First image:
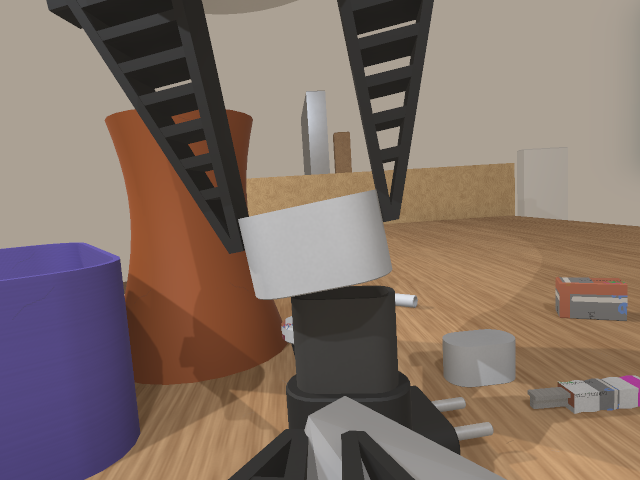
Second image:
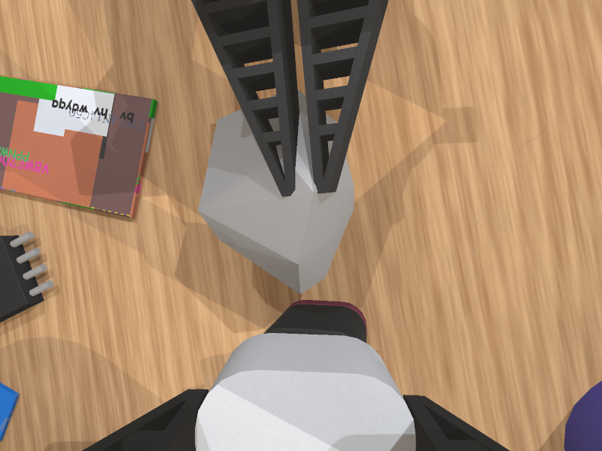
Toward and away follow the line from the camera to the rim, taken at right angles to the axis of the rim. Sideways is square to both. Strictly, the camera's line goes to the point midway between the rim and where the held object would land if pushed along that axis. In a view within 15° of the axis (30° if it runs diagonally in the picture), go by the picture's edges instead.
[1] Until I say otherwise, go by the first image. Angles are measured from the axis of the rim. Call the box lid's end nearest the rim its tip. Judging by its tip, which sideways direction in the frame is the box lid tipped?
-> Right
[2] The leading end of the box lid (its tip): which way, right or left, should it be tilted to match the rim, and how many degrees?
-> Left, 8.6°
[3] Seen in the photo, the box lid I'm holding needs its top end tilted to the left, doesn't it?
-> No
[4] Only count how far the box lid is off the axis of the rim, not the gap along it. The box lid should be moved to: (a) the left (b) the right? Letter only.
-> b
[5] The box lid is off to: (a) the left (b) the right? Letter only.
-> a
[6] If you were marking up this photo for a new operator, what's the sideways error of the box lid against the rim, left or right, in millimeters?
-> Left, 4.5 mm
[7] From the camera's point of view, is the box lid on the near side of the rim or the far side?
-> The near side.
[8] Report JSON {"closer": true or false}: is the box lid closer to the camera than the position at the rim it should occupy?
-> {"closer": true}
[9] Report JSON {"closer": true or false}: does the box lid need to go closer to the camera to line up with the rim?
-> {"closer": false}
